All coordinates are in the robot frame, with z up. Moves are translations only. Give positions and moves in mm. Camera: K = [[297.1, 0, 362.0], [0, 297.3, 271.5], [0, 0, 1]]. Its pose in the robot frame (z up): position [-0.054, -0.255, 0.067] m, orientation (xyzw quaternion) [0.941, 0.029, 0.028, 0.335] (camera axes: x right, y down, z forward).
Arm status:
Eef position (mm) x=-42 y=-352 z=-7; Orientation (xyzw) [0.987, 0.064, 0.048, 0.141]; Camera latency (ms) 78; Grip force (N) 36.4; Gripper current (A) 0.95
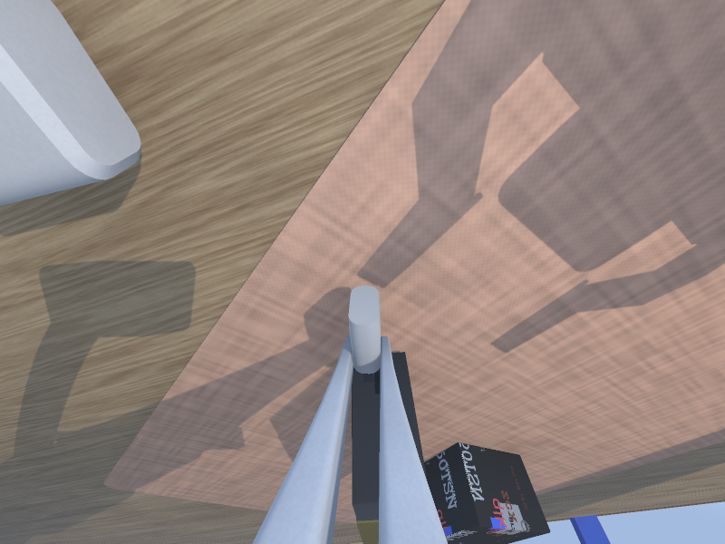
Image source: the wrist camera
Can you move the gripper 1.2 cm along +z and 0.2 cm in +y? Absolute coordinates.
x=-42 y=-350 z=5
